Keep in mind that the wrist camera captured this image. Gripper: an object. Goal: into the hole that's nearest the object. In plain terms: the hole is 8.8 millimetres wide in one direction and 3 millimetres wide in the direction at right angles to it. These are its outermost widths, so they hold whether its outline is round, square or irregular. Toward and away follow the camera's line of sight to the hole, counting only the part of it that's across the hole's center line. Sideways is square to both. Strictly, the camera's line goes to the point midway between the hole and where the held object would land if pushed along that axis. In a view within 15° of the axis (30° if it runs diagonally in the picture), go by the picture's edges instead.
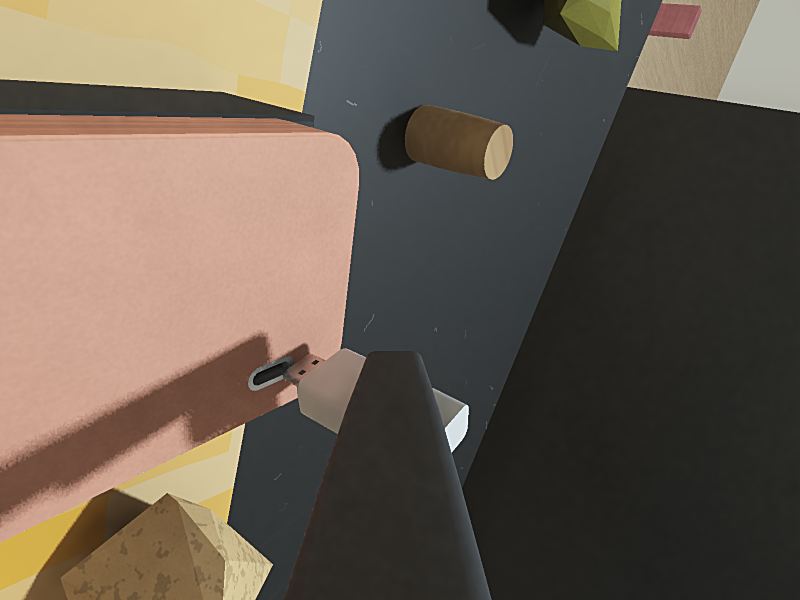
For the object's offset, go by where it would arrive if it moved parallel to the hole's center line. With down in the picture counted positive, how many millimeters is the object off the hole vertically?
-4 mm
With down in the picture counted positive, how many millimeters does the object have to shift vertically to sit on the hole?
4 mm
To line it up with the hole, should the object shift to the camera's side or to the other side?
the camera's side
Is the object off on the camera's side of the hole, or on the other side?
the other side
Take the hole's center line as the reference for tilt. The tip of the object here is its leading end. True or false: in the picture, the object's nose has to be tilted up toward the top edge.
True
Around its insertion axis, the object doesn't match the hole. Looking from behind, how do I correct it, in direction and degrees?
Clockwise by 13°
